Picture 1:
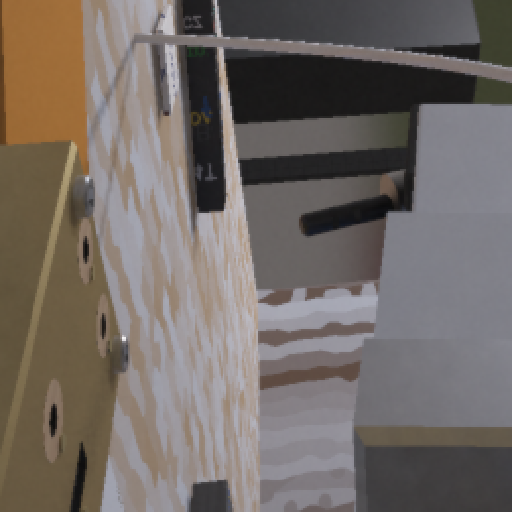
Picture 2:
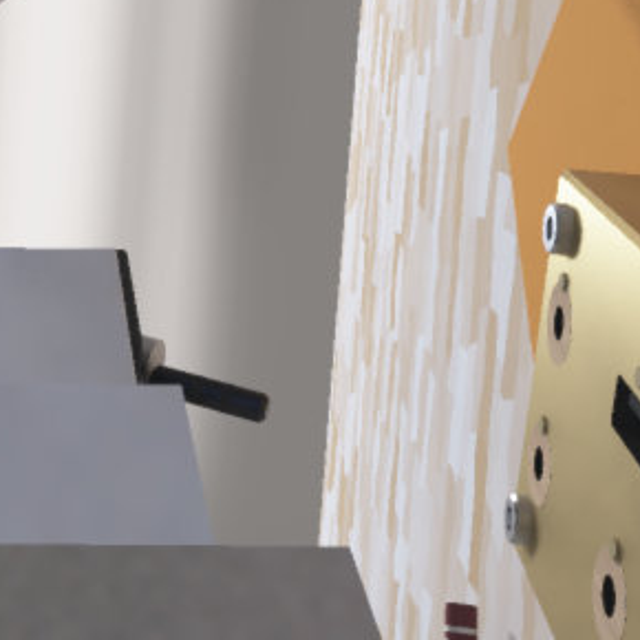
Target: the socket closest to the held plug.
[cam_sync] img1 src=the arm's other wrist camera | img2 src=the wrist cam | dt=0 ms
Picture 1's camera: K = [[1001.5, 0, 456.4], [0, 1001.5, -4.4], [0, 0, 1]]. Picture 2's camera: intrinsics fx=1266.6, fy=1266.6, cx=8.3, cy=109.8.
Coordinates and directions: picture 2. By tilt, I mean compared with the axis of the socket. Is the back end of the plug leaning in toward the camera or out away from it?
away
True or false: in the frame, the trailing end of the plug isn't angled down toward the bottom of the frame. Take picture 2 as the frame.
True
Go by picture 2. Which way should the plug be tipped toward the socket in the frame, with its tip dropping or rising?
rising
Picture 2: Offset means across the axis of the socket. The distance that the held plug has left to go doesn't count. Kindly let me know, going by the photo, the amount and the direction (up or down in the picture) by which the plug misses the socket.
Up, 3 mm
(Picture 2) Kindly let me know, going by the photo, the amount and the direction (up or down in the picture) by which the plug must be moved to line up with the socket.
Down, 3 mm
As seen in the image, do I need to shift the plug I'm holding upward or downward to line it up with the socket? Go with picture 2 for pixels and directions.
downward
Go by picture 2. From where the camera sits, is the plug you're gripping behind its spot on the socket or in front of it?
Behind
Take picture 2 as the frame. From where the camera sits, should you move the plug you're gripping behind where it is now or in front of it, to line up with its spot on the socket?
In front
